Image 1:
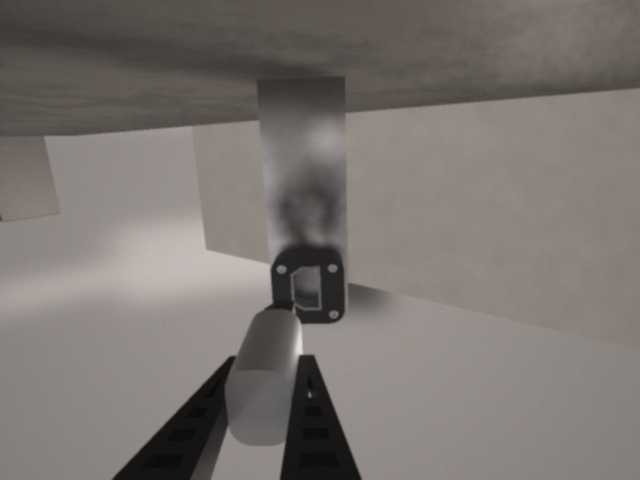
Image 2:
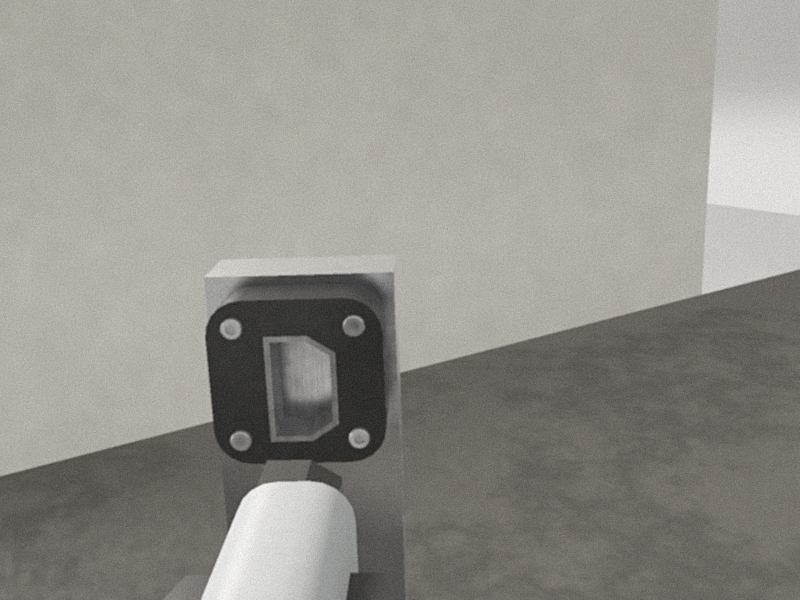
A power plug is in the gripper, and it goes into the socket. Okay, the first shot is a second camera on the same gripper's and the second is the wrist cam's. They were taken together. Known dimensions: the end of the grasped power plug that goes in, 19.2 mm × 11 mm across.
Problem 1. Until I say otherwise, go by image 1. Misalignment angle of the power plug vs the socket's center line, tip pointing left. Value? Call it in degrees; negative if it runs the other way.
0
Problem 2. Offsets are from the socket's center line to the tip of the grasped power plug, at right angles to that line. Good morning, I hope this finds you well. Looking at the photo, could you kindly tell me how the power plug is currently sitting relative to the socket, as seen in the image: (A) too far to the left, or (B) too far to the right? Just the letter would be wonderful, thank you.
A
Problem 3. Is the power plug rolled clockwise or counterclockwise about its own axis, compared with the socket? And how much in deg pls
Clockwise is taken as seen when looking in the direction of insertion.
0°
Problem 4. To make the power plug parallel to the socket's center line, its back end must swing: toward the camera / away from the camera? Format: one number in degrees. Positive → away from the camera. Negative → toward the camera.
0
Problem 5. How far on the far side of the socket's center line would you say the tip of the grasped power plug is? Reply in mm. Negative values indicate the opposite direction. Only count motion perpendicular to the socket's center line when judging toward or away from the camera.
-3
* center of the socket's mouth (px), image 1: [306, 288]
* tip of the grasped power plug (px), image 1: [280, 325]
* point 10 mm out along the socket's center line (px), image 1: [304, 297]
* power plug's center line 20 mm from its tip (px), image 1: [272, 356]
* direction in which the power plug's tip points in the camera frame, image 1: [0.02, -0.26, 0.97]
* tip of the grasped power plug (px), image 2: [307, 517]
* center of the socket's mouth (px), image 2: [302, 389]
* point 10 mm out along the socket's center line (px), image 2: [295, 408]
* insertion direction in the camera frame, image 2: [0.02, -0.26, 0.97]
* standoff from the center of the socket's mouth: 43 mm
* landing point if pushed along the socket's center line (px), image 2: [334, 408]
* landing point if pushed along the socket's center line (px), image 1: [292, 280]
